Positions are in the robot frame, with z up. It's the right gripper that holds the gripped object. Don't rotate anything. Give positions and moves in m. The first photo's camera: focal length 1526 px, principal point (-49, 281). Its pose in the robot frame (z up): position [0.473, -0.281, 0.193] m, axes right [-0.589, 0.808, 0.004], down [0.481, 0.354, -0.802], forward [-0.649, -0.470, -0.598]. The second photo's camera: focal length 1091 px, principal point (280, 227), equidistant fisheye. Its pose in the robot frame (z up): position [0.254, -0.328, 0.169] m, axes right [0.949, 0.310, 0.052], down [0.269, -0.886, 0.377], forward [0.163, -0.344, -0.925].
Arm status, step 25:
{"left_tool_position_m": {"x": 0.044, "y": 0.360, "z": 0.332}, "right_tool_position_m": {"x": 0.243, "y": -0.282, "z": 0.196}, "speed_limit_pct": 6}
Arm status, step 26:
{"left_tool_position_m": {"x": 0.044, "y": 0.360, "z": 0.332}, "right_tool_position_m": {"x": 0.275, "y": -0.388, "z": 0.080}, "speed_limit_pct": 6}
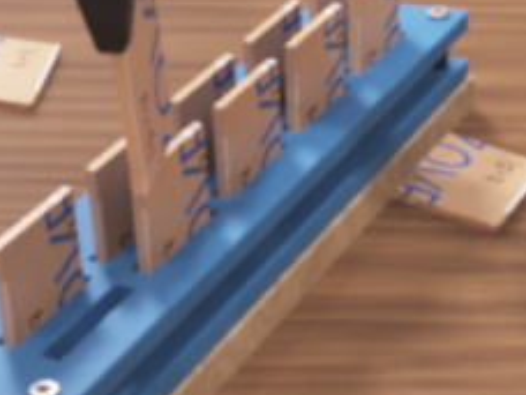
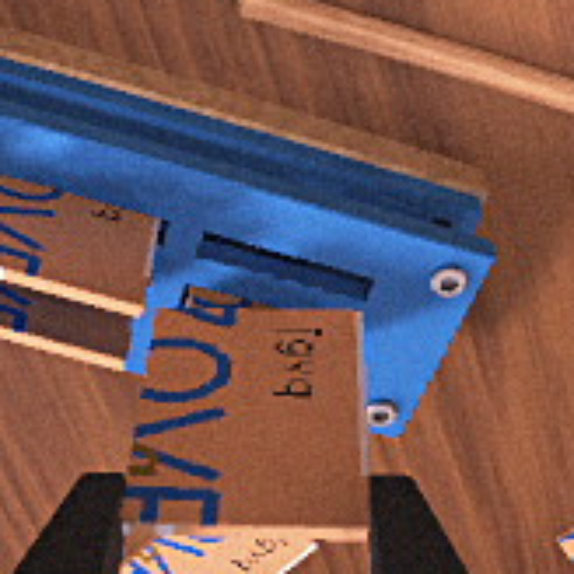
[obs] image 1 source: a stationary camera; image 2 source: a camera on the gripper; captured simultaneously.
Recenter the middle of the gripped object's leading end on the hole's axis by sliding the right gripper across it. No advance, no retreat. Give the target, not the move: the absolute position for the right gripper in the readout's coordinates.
{"x": 0.282, "y": -0.400, "z": 0.078}

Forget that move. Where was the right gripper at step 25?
{"x": 0.243, "y": -0.282, "z": 0.196}
